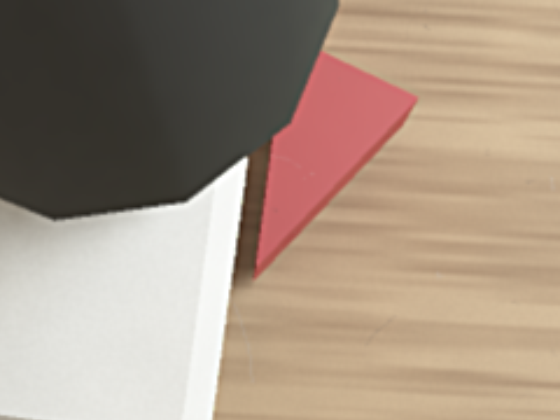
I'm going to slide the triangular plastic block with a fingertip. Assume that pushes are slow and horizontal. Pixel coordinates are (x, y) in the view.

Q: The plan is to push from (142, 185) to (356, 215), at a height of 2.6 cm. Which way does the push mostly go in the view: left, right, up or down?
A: right

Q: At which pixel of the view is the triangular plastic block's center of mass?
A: (316, 145)

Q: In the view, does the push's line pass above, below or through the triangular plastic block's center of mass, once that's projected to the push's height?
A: Below it

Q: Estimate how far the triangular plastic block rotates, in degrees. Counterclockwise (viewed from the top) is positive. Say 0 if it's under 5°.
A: 58
